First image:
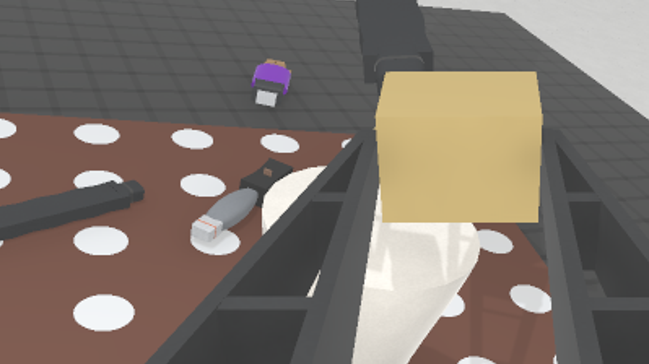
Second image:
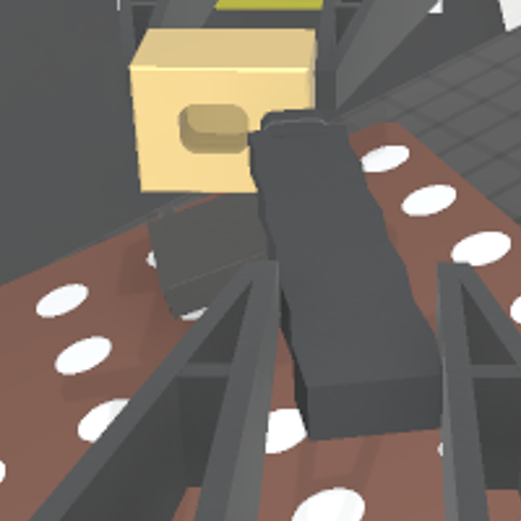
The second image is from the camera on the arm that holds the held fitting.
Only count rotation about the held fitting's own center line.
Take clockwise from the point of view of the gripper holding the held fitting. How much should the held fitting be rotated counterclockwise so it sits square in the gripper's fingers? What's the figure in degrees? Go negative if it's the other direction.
-1

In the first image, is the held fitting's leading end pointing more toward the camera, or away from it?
Toward
